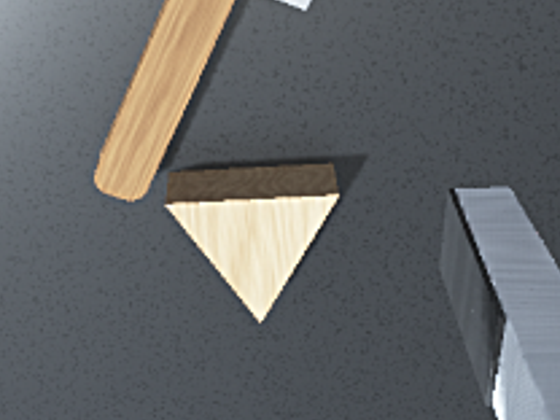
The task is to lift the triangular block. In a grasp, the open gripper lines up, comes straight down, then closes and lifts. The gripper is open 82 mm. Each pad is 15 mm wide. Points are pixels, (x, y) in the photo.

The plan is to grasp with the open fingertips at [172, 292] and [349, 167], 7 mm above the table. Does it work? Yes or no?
Yes
